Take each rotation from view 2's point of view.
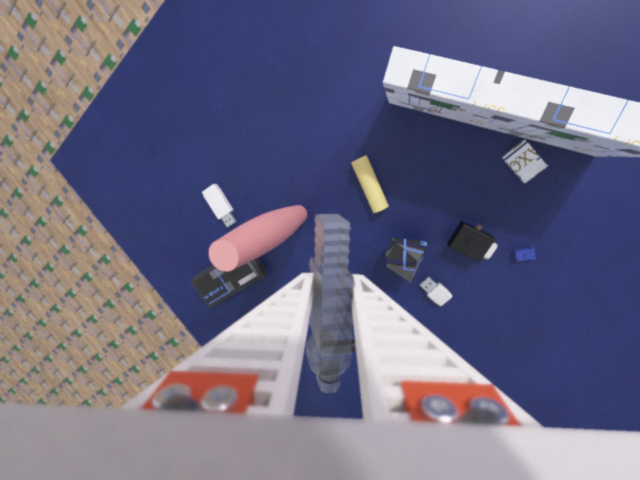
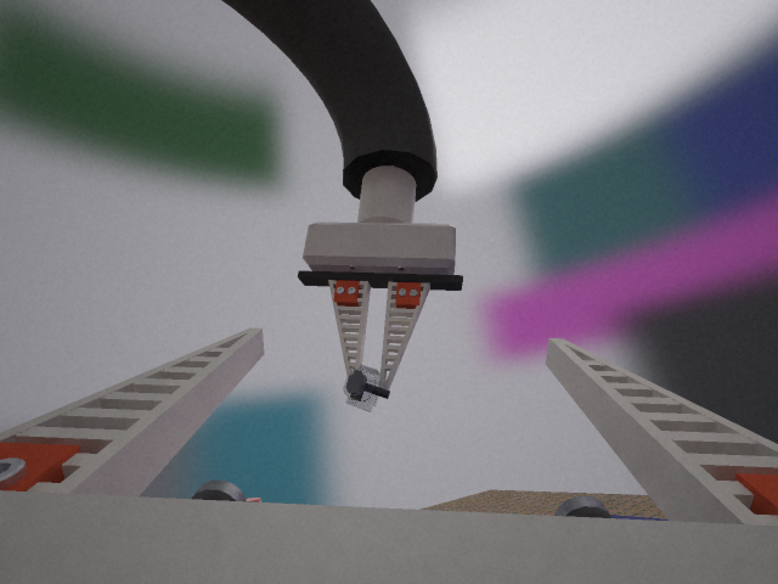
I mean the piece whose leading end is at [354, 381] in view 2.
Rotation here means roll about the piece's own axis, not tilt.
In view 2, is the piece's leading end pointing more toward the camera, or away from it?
Toward
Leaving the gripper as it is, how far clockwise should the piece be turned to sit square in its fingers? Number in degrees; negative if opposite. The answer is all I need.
-14
